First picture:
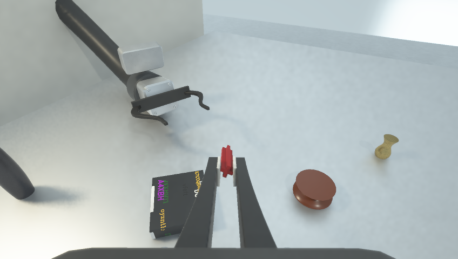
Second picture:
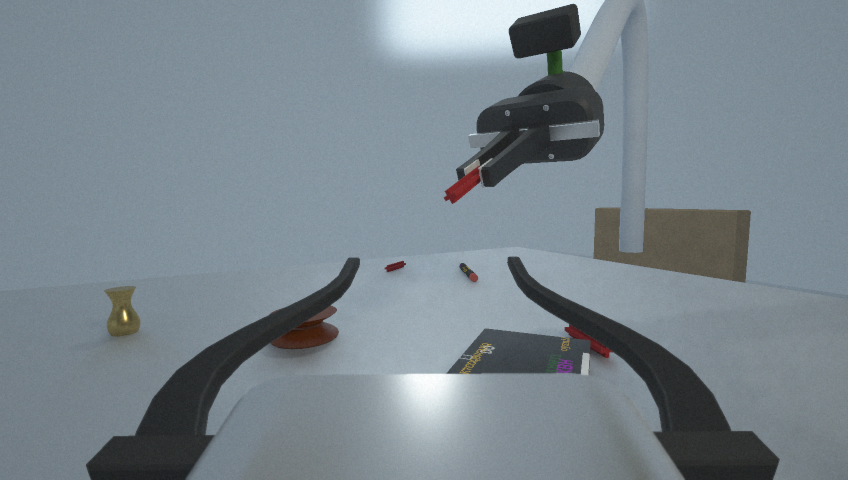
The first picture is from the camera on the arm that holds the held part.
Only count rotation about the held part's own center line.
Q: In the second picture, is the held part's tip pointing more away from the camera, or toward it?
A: toward
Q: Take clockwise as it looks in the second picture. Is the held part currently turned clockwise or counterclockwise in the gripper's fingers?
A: counterclockwise
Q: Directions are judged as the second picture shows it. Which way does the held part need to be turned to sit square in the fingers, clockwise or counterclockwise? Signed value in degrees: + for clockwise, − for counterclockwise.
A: 21
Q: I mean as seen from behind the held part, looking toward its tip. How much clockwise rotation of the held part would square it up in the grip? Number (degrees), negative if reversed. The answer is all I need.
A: -21
